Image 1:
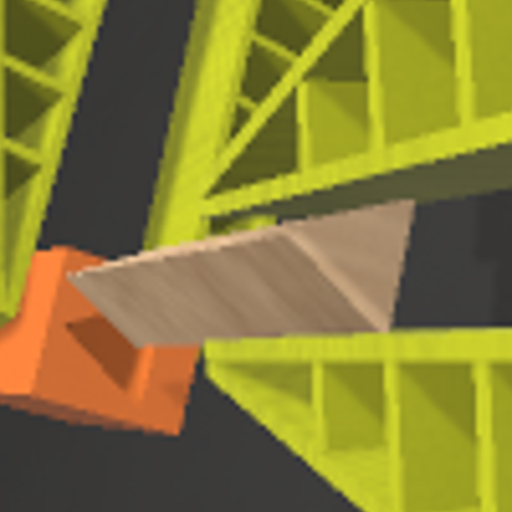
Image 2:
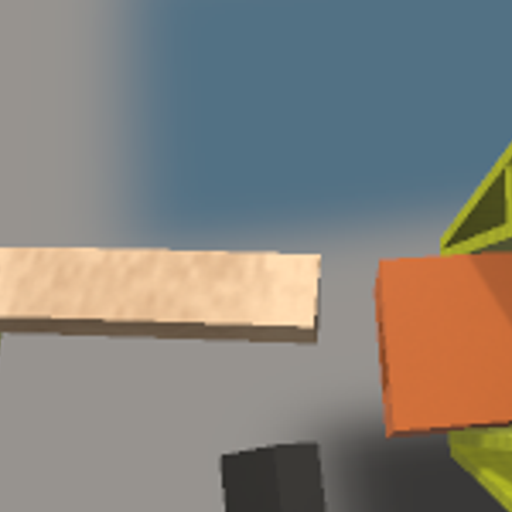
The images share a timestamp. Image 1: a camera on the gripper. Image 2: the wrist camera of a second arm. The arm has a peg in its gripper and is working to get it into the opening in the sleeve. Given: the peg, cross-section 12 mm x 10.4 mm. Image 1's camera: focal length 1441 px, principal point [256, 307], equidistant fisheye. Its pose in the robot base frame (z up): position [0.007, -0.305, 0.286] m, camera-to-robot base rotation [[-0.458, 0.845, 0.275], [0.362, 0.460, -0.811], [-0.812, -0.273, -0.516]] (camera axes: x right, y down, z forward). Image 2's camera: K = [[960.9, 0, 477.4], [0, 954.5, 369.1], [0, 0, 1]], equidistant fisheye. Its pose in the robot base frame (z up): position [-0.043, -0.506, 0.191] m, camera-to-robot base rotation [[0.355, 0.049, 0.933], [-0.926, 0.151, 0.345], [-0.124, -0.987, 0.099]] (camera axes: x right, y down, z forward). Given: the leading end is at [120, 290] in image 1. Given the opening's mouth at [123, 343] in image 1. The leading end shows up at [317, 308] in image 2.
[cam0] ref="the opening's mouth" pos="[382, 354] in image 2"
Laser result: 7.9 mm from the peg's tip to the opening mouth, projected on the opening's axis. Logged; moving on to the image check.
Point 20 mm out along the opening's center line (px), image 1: [201, 342]
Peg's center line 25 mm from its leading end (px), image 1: [199, 279]
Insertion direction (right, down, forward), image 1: [-0.51, 0.02, 0.86]
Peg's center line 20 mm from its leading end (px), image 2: [159, 303]
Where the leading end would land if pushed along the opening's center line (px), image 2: [381, 304]
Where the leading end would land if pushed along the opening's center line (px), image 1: [92, 292]
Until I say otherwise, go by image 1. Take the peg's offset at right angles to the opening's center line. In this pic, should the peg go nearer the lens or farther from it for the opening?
Farther
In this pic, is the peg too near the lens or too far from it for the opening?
Too near
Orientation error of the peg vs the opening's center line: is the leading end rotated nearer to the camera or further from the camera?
Further
